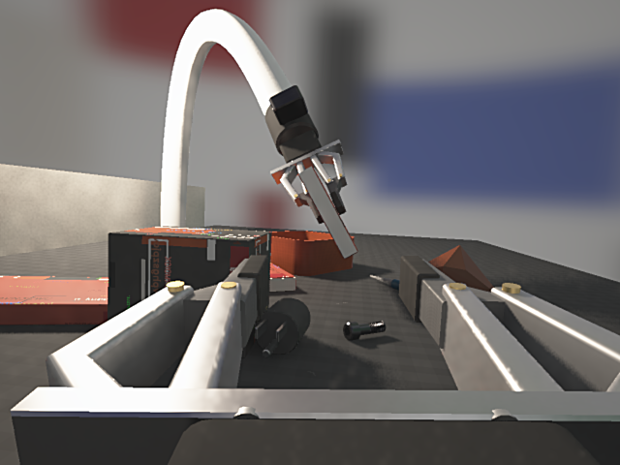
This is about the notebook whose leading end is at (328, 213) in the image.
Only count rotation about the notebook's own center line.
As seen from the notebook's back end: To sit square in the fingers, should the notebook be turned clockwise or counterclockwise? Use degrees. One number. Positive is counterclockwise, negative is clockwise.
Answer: 4.2
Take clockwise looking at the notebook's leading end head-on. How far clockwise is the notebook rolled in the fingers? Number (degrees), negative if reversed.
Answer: -4.2
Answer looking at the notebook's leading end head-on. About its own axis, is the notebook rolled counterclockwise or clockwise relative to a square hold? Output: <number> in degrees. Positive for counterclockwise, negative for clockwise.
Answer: 4.2
